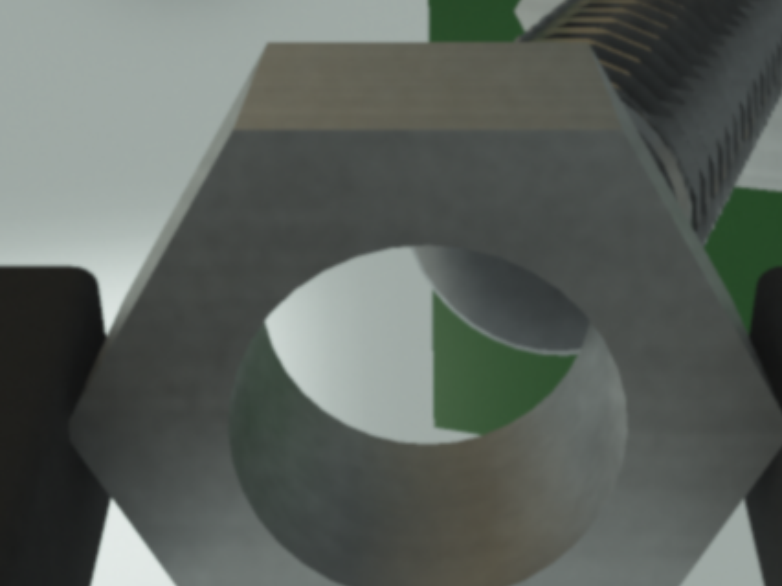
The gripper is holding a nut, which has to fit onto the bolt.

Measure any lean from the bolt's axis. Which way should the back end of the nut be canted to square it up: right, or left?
It should be canted left.
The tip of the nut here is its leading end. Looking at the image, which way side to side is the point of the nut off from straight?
Left
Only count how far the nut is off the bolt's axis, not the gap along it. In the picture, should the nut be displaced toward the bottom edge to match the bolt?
No
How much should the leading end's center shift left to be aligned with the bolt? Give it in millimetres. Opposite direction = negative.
-4.9
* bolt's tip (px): [539, 220]
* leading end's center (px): [427, 296]
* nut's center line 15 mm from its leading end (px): [427, 412]
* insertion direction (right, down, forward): [0.34, -0.30, 0.89]
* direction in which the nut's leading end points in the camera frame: [0.00, -0.31, 0.95]
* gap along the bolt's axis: 7.3 mm
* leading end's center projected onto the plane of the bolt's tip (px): [465, 253]
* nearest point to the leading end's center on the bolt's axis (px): [505, 261]
